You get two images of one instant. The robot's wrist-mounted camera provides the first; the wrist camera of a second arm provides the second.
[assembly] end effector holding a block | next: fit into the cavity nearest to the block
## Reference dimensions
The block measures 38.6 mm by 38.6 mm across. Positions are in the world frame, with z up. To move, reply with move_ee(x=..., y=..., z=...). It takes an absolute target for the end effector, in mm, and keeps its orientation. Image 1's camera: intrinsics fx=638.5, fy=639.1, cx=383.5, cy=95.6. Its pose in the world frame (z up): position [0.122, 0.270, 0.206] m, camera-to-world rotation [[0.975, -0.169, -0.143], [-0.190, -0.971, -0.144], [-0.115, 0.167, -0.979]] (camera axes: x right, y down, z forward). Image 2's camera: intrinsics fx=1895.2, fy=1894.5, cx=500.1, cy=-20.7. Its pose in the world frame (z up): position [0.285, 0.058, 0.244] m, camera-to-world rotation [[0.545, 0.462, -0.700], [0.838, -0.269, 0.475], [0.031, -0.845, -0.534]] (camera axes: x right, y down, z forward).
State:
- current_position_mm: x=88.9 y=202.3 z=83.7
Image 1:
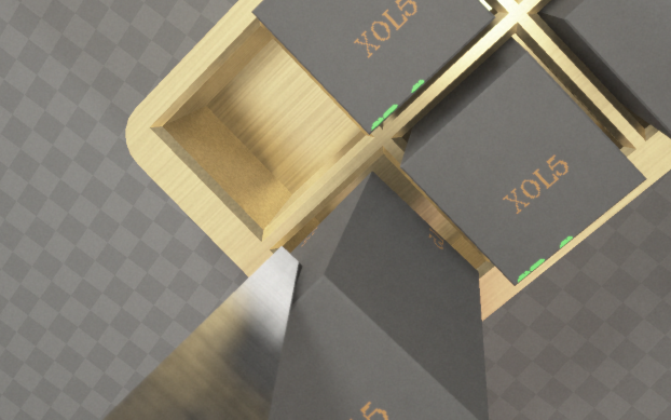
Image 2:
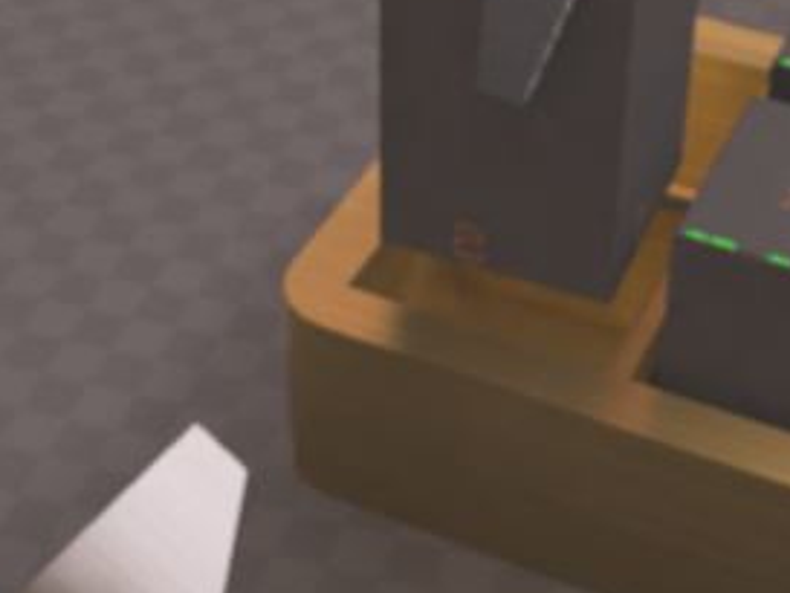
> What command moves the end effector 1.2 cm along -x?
move_ee(x=76.9, y=202.3, z=83.7)
